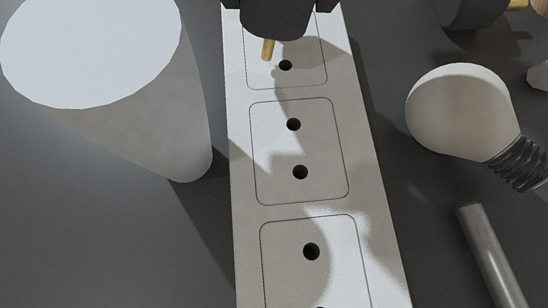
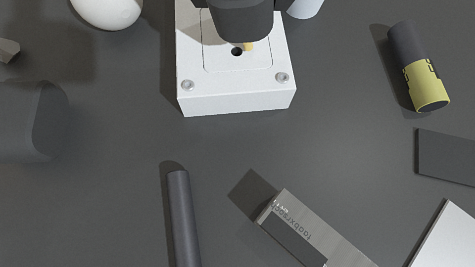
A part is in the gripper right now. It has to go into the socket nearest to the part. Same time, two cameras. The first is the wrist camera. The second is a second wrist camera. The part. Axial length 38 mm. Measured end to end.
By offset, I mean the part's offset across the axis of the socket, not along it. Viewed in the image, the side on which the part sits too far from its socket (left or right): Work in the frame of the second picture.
Right
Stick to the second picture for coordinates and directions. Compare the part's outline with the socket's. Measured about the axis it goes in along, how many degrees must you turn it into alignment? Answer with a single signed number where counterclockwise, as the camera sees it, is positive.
+8 degrees
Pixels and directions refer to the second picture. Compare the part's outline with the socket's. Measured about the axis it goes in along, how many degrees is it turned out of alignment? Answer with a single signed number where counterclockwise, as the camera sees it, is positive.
-8 degrees
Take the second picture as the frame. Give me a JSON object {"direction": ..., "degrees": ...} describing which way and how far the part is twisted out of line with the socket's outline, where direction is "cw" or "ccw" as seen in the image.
{"direction": "cw", "degrees": 8}
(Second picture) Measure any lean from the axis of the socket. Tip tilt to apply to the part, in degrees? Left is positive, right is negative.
+9°
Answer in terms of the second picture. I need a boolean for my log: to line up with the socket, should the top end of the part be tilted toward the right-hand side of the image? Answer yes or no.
yes
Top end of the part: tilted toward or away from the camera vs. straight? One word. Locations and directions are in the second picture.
toward
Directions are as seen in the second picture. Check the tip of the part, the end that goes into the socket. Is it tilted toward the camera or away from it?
Away from it
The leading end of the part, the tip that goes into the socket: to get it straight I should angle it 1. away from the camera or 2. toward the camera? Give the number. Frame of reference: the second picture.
2
